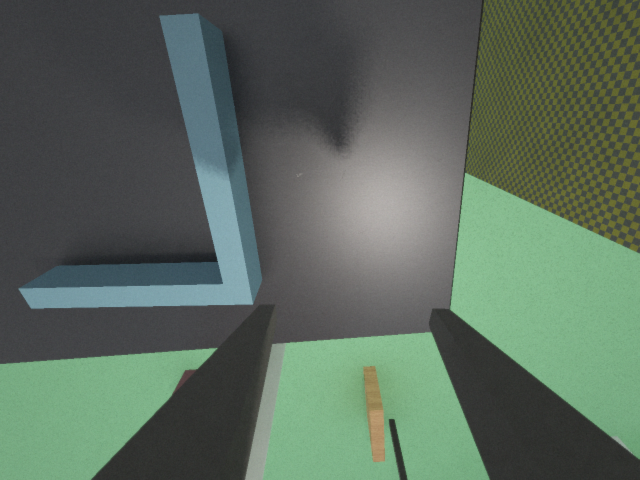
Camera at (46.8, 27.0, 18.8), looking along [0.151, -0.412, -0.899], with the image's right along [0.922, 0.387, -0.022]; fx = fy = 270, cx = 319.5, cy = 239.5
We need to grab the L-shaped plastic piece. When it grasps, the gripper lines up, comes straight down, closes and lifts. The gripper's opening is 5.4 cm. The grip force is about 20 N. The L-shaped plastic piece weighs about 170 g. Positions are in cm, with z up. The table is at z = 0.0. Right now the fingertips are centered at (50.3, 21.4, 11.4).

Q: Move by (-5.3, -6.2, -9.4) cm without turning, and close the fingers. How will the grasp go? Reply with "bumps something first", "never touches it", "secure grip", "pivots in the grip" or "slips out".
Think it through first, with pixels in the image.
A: Open fingertips: (202, 262) and (275, 264)
Their height above the table: 1.9 cm
Way in: clear.
The fingers overlap it by 1.2 cm from their tips.
Width at the pads: 1.8 cm
Once gripped, the pads press on it head-on.
Weight: about 170 g
Center of mass: (179, 236), 4.6 cm horizontally from the middle of where it's gripped
The pads can hold that.
Answer: secure grip

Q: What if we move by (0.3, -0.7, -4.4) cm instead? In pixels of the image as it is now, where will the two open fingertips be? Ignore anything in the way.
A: (291, 266) and (398, 268)

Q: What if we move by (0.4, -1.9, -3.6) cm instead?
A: (283, 292) and (391, 294)

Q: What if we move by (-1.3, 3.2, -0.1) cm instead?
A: (270, 219) and (451, 223)

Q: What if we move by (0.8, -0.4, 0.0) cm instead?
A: (293, 326) and (443, 330)
